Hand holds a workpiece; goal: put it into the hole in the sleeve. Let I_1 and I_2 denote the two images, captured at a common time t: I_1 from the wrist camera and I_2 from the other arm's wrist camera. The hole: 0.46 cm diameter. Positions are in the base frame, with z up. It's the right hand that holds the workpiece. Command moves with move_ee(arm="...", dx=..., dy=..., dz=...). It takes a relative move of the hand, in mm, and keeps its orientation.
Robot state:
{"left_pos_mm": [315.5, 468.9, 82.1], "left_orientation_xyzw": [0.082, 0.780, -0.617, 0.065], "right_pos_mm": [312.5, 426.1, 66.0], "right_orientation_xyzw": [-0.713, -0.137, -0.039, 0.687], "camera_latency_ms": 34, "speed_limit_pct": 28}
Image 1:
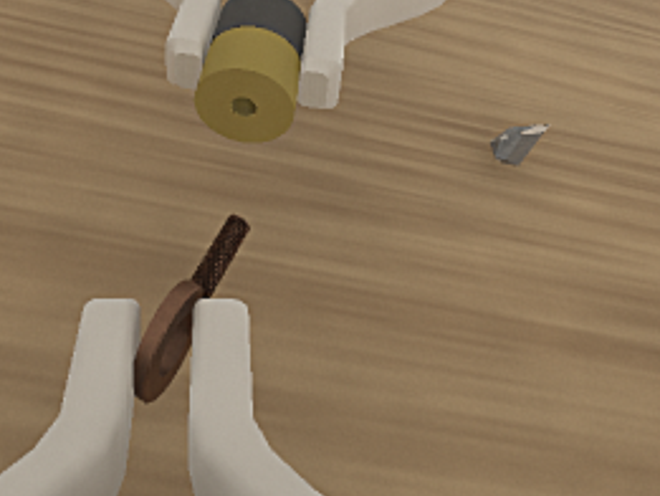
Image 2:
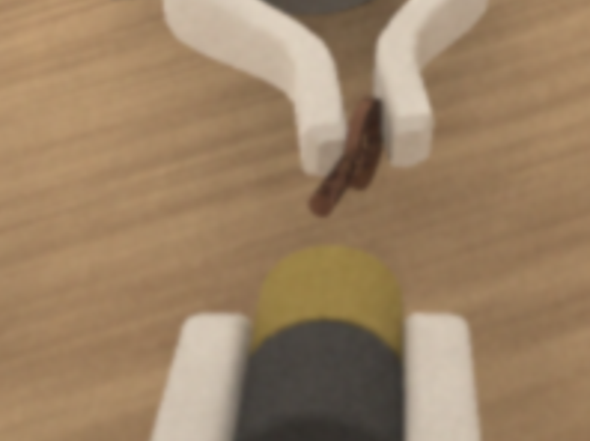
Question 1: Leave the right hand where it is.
move_ee(arm="right", dx=0.0, dy=0.0, dz=0.0)
